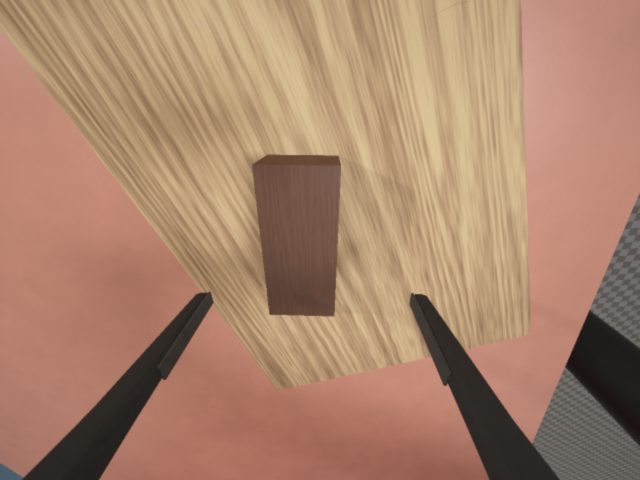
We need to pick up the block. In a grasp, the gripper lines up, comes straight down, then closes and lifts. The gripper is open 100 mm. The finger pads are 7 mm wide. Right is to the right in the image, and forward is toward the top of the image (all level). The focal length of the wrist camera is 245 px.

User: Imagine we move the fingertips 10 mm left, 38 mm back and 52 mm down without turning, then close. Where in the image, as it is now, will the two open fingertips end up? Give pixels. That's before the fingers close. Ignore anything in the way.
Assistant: (238, 290) and (368, 291)

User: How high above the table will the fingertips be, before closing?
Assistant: 13 mm

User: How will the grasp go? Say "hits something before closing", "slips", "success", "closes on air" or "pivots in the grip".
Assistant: success

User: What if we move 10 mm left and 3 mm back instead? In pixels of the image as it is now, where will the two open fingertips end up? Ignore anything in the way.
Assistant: (194, 301) and (388, 303)

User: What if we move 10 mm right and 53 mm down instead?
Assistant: (258, 247) and (401, 247)

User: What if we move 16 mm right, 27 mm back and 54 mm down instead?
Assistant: (270, 278) and (404, 278)

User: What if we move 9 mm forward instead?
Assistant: (208, 282) and (413, 283)

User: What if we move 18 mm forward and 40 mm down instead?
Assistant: (233, 232) and (395, 231)

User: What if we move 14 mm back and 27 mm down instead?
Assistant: (234, 286) and (393, 287)

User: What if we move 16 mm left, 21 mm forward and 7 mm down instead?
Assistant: (177, 253) and (379, 253)

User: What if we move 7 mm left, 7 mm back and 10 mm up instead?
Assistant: (193, 321) and (399, 323)
